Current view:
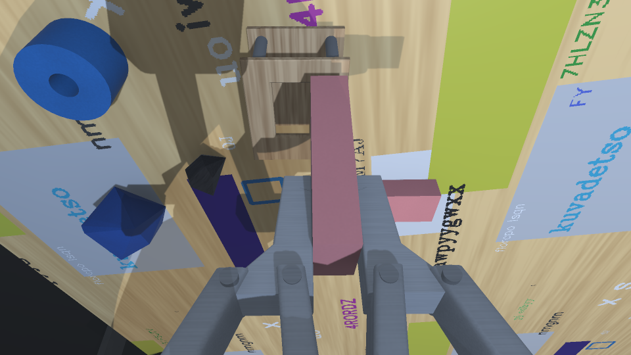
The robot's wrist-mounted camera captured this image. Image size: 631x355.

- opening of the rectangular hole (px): [291, 112]
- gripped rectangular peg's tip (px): [327, 100]
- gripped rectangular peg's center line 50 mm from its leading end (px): [333, 220]
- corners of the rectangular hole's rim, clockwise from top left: [271, 84], [309, 84], [309, 136], [275, 136]
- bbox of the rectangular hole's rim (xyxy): [271, 84, 309, 136]
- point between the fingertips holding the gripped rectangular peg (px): [331, 188]
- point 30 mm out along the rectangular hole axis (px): [289, 164]
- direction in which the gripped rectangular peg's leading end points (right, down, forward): [-0.01, -0.84, 0.55]
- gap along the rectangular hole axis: 6 mm
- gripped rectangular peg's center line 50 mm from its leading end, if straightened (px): [335, 204]
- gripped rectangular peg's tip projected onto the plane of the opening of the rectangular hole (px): [326, 92]

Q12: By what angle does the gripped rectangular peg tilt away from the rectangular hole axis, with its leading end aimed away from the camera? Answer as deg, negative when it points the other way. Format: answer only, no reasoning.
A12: -10

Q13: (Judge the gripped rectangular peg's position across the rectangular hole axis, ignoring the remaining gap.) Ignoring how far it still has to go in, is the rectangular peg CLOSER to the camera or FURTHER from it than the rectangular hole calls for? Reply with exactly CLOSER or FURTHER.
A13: CLOSER

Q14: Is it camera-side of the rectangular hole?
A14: Yes.

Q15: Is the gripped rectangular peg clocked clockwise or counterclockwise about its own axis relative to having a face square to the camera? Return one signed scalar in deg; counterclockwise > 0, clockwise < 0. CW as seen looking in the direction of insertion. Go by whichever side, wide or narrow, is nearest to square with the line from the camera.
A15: -4

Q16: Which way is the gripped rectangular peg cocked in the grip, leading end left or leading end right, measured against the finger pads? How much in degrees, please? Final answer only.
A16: 0°
